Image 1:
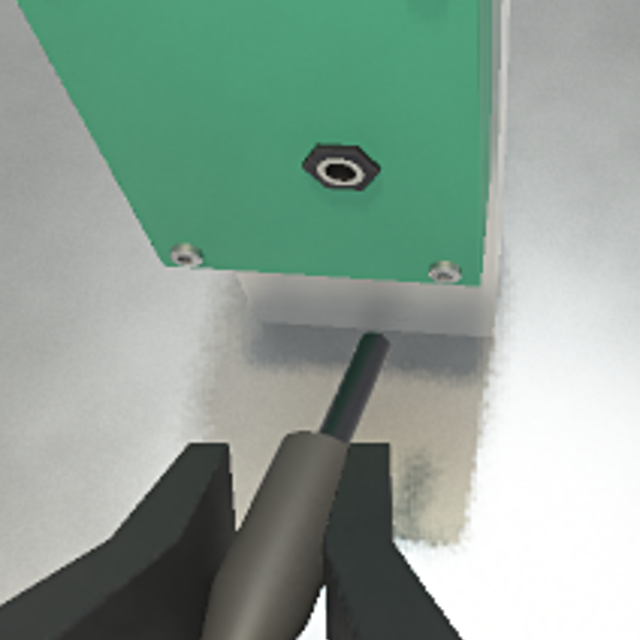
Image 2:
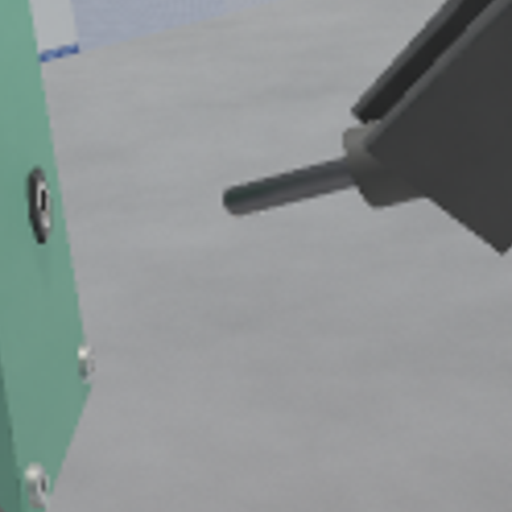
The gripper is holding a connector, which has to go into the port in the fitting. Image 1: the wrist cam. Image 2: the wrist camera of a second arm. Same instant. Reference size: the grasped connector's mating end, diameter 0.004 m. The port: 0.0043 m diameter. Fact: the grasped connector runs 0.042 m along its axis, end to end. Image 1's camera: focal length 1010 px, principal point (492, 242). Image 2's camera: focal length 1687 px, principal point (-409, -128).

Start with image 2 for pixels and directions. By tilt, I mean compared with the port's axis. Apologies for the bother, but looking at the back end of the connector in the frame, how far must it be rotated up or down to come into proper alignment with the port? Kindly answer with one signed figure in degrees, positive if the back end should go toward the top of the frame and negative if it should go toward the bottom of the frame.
-11°

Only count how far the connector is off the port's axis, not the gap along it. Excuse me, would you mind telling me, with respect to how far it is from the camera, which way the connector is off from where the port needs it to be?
Too far from the camera

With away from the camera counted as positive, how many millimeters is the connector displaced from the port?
8.1 mm

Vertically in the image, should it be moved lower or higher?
Higher

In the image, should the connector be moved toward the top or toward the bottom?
Top

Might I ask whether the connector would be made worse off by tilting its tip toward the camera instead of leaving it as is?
No

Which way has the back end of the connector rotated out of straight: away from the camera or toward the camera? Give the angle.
Toward the camera, 15°
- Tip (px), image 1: (377, 339)
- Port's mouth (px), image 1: (340, 172)
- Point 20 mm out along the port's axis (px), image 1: (316, 307)
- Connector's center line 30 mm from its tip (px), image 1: (281, 556)
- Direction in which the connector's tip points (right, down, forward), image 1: [0.25, -0.68, 0.69]
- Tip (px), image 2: (227, 204)
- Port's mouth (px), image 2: (44, 205)
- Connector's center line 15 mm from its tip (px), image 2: (338, 174)
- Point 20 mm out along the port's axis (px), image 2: (200, 196)
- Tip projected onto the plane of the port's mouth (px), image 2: (57, 213)
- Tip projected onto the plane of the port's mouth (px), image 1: (398, 189)
